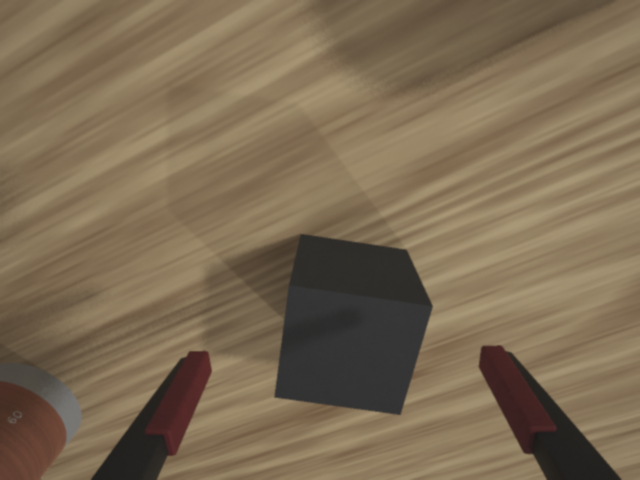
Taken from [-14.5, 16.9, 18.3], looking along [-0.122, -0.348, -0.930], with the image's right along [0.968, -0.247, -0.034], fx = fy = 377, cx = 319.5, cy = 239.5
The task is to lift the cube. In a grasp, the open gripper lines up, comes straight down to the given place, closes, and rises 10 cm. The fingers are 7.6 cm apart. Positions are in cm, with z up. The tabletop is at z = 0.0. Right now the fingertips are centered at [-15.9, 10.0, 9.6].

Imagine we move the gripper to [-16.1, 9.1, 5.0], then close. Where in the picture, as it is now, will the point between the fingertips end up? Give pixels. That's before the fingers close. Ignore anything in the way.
[339, 302]

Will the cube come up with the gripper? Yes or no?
Yes

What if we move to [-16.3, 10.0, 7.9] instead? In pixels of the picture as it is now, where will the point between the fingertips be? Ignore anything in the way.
[328, 328]
